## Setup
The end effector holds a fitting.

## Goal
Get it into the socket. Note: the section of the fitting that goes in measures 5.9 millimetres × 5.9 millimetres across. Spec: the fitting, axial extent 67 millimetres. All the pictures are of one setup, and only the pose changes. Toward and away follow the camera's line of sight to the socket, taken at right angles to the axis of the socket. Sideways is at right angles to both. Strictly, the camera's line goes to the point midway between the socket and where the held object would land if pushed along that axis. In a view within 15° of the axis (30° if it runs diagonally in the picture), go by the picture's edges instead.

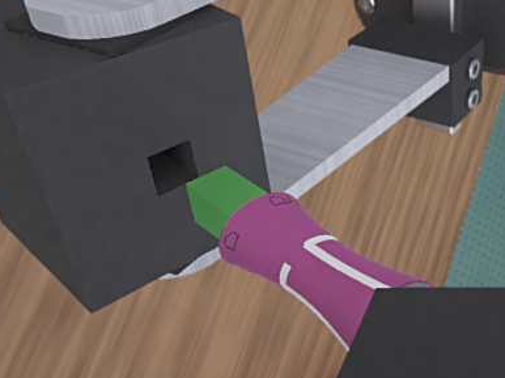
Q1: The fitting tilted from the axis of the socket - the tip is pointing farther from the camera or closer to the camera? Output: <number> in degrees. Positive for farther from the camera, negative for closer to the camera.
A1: 0
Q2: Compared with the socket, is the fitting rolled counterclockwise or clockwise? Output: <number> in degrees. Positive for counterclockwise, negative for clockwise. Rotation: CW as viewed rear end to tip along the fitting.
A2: 0
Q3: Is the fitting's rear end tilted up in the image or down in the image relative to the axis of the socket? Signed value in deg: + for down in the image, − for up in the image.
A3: 0
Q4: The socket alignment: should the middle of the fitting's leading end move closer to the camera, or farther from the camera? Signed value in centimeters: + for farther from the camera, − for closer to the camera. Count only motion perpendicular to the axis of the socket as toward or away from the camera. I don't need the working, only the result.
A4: 0.00

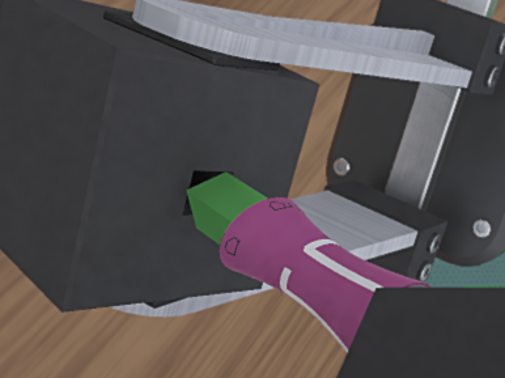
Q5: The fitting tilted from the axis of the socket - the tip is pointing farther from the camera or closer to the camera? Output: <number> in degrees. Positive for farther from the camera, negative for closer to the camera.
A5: +1
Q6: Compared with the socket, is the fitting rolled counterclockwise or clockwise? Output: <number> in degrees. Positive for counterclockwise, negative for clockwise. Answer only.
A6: +28
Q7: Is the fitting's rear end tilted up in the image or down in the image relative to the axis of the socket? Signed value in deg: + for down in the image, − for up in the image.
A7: 0
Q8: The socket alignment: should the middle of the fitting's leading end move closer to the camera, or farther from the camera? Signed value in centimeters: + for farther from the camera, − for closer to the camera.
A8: +0.15

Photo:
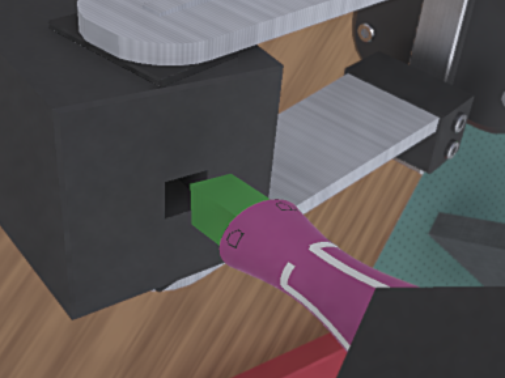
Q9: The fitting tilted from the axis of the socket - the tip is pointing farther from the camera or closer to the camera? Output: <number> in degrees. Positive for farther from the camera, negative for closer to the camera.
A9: +8
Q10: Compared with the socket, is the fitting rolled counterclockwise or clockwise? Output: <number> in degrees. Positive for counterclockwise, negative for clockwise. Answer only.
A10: -2
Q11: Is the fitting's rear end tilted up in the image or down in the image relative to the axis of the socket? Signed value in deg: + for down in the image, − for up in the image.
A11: -6
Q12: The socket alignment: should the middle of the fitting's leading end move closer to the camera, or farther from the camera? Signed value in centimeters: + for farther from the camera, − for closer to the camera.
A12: +0.34

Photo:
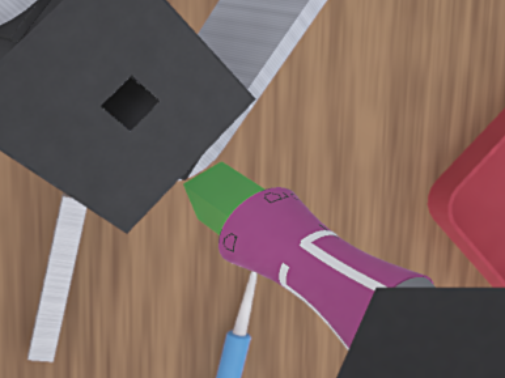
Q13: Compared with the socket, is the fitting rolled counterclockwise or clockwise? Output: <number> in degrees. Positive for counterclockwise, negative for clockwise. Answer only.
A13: -23
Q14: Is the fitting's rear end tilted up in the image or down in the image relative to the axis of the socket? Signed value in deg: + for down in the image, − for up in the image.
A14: -4

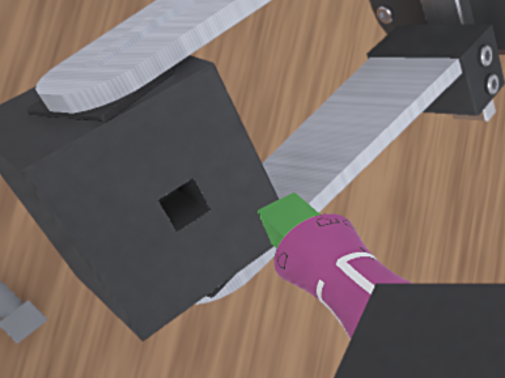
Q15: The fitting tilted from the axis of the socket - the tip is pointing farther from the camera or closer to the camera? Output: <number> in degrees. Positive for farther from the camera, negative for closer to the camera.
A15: +5
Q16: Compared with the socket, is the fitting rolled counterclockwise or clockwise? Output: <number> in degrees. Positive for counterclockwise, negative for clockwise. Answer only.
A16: -3
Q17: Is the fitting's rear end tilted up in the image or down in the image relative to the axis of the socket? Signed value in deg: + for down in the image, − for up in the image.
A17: +8
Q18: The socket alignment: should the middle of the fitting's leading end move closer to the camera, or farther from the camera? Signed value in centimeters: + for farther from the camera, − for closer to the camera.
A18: -0.34

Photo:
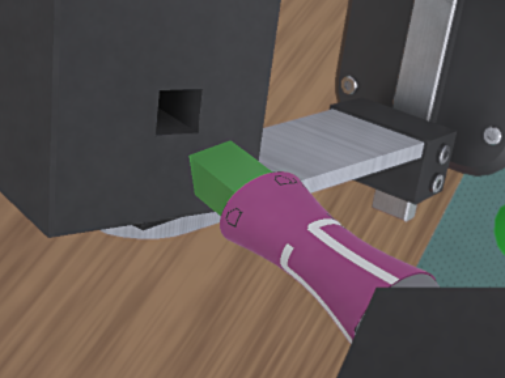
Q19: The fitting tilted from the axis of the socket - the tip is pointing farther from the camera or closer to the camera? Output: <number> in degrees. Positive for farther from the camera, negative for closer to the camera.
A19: -2
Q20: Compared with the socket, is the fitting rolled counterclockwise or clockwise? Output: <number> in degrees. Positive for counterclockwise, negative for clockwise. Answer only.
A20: +16
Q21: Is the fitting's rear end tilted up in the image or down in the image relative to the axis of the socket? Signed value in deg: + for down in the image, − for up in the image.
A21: +3

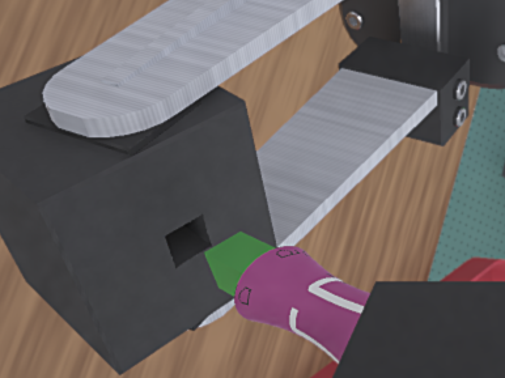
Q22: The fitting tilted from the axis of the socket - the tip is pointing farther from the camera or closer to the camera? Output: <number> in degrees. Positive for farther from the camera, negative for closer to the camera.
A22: +13
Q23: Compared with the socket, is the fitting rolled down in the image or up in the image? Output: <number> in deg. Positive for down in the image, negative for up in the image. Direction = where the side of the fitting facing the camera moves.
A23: -1
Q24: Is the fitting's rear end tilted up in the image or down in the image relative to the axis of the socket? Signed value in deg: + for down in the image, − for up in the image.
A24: -5
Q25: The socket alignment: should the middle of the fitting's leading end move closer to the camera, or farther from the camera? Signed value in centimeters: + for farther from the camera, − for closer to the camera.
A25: +0.23

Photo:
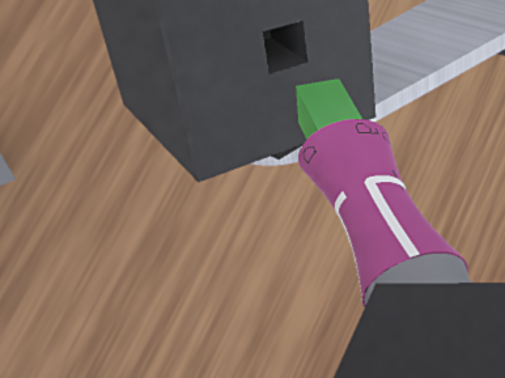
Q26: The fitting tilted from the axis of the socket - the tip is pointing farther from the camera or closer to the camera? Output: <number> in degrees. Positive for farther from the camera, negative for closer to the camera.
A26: +4
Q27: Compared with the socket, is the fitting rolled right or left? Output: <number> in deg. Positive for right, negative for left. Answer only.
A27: 0
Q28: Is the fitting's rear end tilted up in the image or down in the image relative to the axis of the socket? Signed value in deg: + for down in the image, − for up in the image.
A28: +16
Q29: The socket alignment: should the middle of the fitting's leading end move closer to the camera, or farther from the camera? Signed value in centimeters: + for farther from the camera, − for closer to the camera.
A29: -0.17
